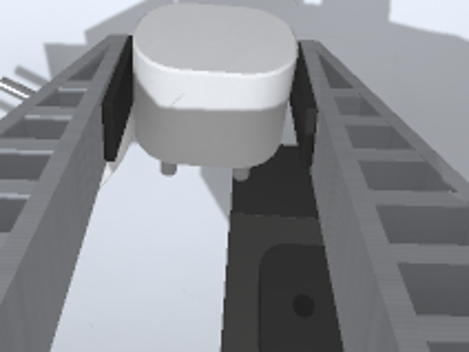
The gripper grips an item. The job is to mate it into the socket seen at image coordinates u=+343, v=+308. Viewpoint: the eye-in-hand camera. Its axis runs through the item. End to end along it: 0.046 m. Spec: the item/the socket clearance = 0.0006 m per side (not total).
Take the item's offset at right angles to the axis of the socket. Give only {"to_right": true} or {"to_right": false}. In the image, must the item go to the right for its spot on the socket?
{"to_right": true}

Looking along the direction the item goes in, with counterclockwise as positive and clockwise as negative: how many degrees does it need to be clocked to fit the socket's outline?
-3°

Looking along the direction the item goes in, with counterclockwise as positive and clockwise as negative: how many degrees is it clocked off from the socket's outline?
3°

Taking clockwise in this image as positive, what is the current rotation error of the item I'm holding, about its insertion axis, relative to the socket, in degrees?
-3°

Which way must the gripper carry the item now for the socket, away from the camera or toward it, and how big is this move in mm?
Toward the camera, 20.9 mm.

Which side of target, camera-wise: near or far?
Far.

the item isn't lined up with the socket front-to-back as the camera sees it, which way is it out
back, away from the camera

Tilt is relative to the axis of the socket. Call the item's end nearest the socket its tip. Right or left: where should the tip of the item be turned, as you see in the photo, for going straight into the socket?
right
